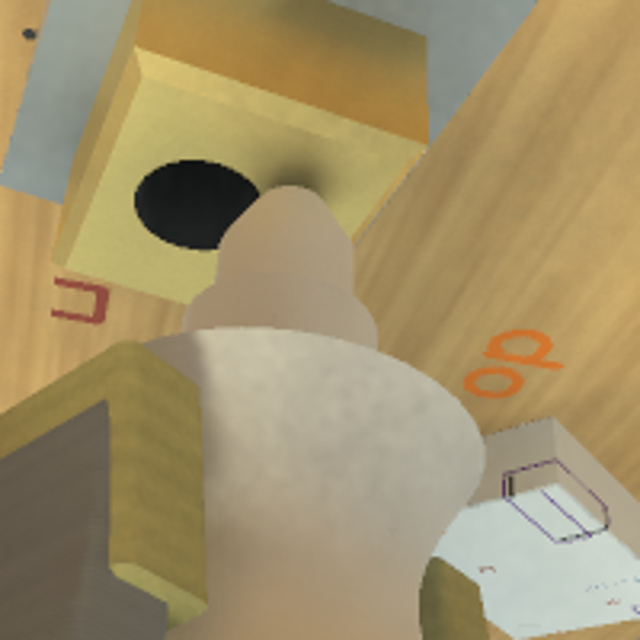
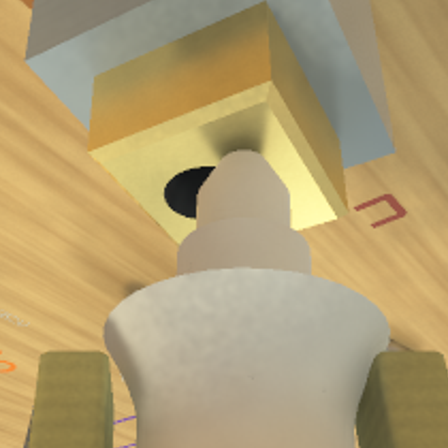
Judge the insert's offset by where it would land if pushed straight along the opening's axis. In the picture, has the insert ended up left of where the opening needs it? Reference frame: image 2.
No
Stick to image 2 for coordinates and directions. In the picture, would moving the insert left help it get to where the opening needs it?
Yes
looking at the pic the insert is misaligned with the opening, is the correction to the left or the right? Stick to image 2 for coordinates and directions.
to the left
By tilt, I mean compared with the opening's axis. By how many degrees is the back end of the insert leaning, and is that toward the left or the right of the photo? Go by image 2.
2°, toward the left.
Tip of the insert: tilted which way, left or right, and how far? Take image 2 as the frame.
2° to the right
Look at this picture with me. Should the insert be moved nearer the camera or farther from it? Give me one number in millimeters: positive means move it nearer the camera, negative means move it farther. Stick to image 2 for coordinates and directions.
-8.7 mm
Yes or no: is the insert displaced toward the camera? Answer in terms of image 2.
Yes
